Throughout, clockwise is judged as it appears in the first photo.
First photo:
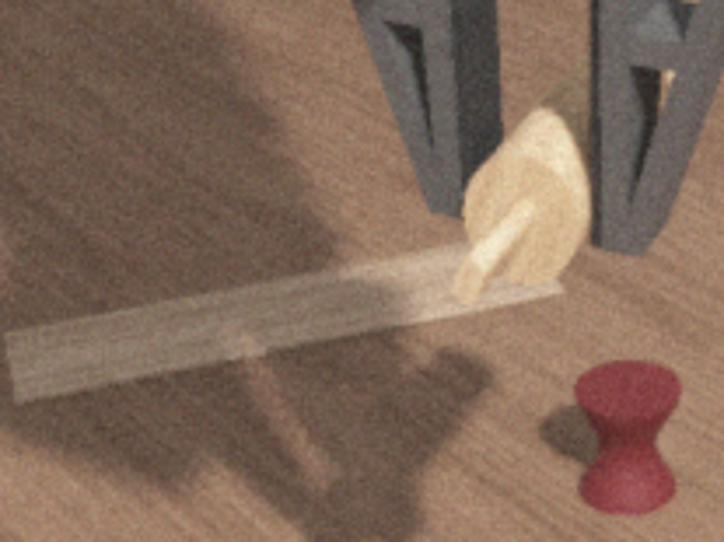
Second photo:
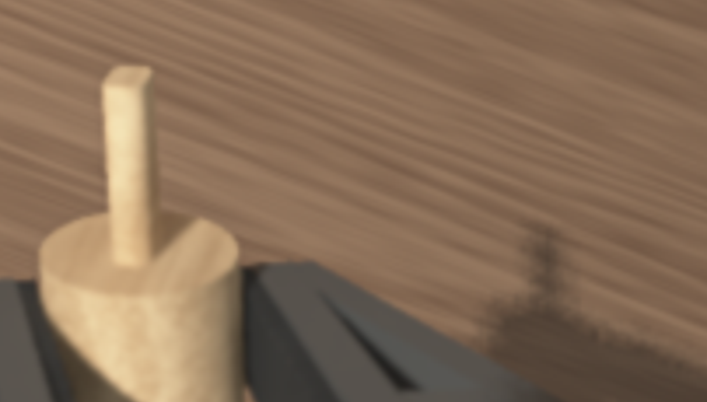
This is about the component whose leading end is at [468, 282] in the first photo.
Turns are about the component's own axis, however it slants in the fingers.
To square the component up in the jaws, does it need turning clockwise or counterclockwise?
Counterclockwise

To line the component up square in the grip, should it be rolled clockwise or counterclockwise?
Counterclockwise
